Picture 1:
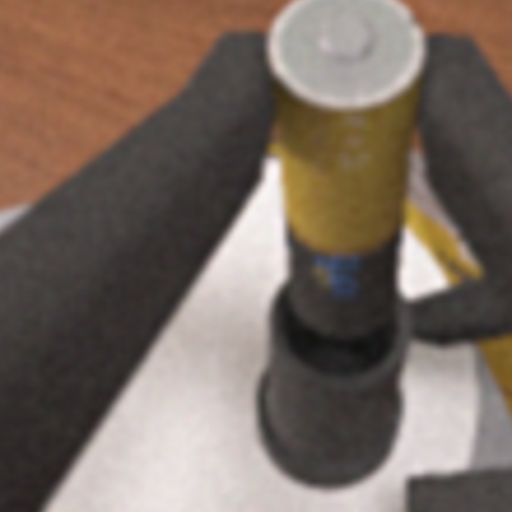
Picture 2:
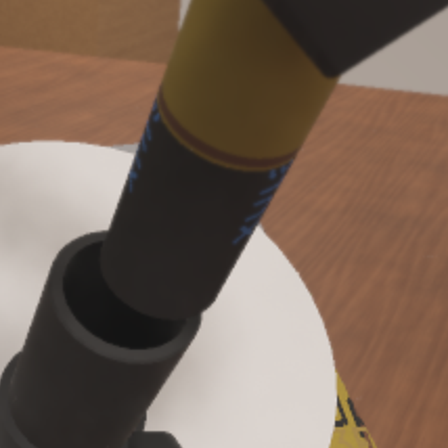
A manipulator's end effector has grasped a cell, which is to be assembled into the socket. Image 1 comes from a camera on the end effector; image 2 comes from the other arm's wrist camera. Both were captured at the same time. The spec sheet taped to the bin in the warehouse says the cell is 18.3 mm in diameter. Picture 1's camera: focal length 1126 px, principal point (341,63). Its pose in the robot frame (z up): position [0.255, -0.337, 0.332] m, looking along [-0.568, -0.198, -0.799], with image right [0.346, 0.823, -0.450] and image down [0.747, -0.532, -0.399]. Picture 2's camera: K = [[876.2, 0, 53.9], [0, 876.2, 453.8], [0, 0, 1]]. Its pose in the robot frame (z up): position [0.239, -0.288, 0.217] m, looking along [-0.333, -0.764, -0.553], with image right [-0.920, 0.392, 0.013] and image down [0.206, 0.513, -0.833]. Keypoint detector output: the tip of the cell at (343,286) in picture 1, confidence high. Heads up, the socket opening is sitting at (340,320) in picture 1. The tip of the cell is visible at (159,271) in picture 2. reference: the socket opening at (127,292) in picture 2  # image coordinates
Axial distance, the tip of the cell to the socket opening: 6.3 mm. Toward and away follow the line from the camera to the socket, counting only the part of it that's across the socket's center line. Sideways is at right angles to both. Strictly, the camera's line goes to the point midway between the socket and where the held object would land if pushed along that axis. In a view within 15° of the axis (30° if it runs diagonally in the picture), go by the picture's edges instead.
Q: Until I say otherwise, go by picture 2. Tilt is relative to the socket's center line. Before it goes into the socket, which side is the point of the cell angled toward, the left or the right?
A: It's angled toward the right.

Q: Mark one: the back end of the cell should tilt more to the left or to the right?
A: right

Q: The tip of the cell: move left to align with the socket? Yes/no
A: yes

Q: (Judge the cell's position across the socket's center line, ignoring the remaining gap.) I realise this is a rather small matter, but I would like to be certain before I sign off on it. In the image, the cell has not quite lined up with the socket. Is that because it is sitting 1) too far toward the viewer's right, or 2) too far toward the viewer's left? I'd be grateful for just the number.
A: 1

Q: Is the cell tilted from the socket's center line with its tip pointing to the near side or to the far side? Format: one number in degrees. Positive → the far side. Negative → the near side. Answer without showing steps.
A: -2

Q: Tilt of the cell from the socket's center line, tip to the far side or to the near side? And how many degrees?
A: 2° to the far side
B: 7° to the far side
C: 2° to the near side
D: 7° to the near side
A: C
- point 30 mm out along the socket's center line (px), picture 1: (352,229)
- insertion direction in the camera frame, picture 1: [-0.06, 0.62, 0.78]
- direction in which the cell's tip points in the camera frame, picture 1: [0.00, 0.60, 0.80]
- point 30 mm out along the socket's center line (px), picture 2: (199,146)
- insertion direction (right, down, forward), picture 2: [-0.22, 0.43, 0.87]
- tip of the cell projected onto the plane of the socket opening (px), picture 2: (146,296)
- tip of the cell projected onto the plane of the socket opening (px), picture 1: (341,303)

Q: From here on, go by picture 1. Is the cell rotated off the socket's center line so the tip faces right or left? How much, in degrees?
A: right, 3°
